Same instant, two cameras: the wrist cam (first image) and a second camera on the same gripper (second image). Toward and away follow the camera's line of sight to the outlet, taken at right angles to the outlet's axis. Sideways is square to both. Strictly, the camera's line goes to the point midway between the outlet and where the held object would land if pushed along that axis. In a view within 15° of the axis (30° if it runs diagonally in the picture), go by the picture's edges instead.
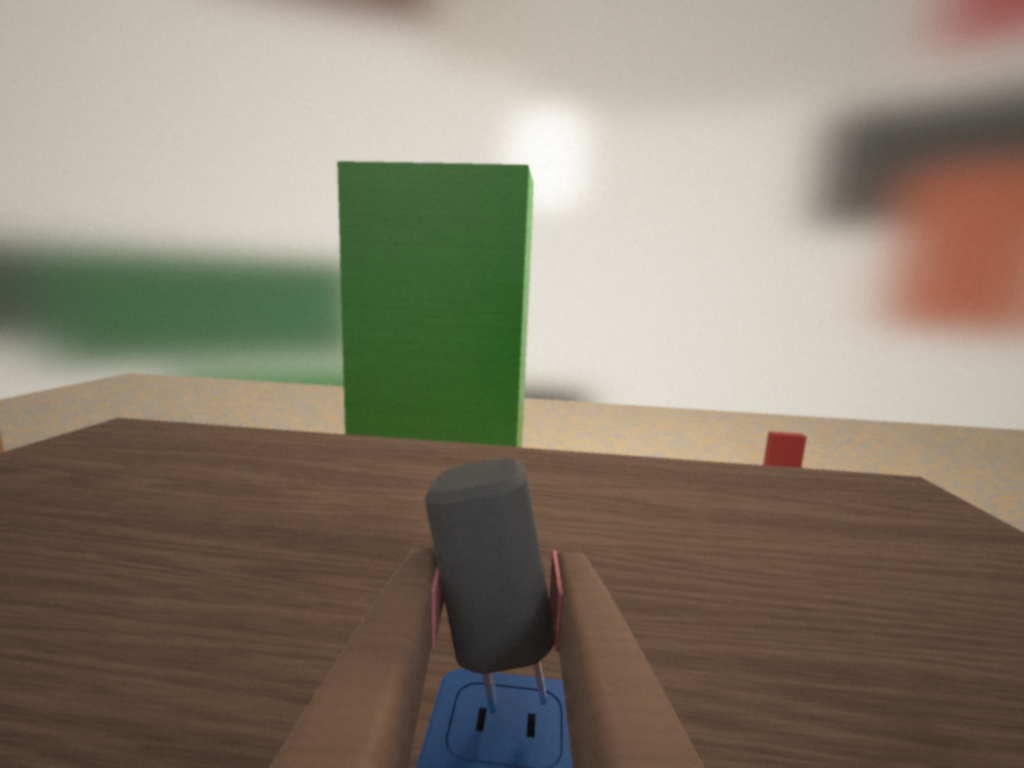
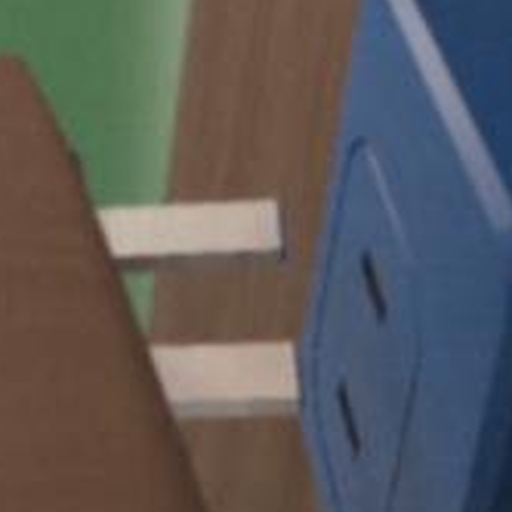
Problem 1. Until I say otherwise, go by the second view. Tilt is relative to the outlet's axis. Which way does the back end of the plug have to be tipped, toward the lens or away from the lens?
Toward the lens
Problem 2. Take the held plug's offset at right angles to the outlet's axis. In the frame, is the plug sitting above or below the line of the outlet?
Above
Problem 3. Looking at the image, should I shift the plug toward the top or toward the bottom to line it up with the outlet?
Shift it toward the bottom of the image.
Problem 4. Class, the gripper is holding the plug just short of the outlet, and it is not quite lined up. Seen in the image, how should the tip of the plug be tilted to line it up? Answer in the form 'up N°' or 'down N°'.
down 6°
